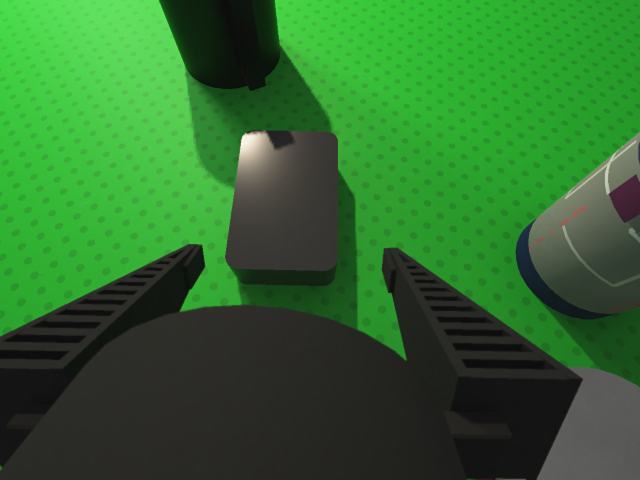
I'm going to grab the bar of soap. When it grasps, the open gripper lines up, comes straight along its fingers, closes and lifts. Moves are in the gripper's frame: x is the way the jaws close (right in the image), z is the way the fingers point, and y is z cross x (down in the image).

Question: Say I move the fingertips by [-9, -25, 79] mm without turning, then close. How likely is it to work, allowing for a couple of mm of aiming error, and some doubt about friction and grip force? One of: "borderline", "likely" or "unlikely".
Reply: unlikely

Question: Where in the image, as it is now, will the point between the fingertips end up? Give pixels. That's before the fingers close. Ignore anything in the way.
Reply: [287, 154]

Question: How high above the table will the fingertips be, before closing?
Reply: 35 mm
